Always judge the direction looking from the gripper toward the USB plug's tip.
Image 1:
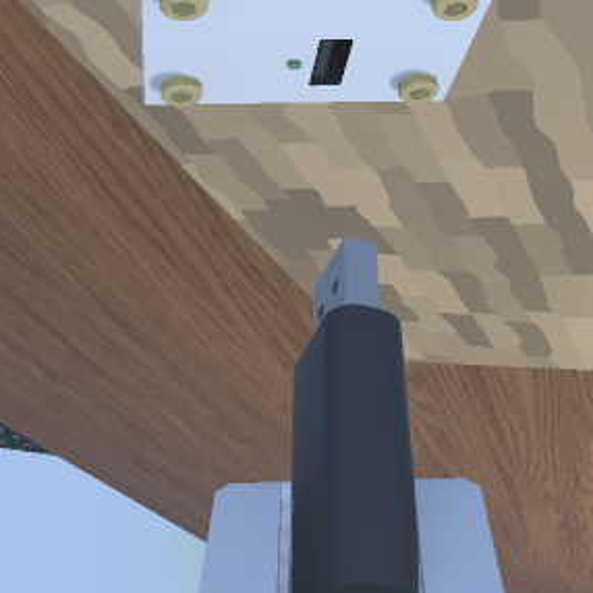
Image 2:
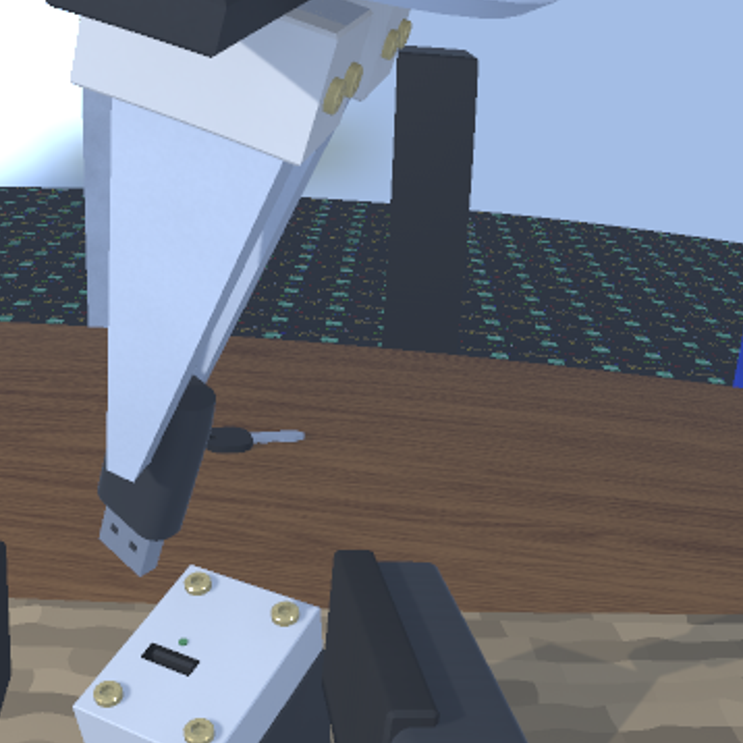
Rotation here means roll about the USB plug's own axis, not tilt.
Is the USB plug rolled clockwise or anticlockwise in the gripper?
Clockwise

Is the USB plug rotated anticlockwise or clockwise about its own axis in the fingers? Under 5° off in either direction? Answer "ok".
Clockwise
